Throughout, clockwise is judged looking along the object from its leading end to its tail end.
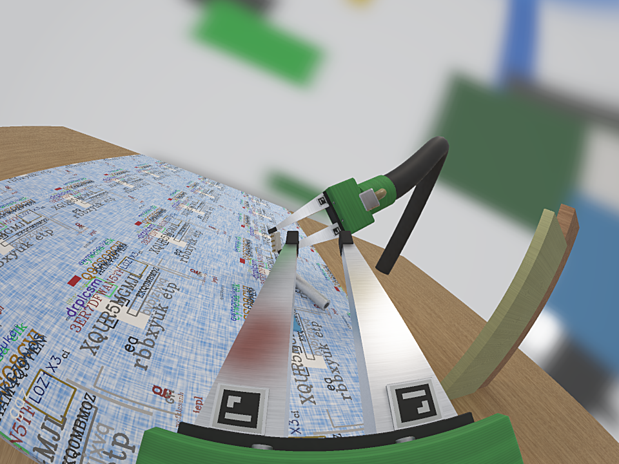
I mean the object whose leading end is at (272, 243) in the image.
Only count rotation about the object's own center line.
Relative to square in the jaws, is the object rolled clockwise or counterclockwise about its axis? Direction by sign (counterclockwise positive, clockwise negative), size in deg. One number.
-20
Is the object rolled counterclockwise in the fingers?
No
